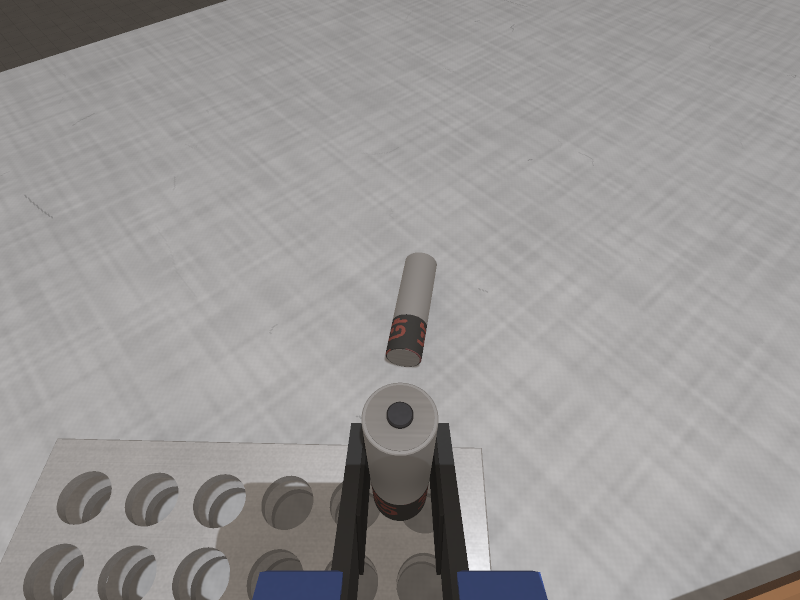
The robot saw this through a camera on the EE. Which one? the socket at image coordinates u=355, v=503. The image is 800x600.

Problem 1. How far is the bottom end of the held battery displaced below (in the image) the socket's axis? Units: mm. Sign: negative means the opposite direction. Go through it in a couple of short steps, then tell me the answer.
Tip at [399, 492], socket at [355, 503]
Gap along the axis ≈ 11.9 mm
Pushed straight in, it lands at [399, 504]
Its miss has a component of 0.6 px down in the image
Scale that way ≈ 3.67 px/mm
Offset = 0.6 / 3.67 = 0.2 mm
Answer: 0.2
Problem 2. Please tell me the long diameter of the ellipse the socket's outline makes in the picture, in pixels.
55 px
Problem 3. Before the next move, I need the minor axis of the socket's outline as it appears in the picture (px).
51 px
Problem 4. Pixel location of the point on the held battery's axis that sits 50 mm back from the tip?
[399, 416]
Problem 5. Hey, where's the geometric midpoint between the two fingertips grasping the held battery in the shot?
[400, 449]
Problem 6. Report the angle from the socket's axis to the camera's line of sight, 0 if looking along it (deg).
15 degrees
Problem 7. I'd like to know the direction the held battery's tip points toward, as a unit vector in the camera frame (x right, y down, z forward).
[0.00, 0.60, 0.80]
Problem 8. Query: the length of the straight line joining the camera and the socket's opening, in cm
15.1 cm
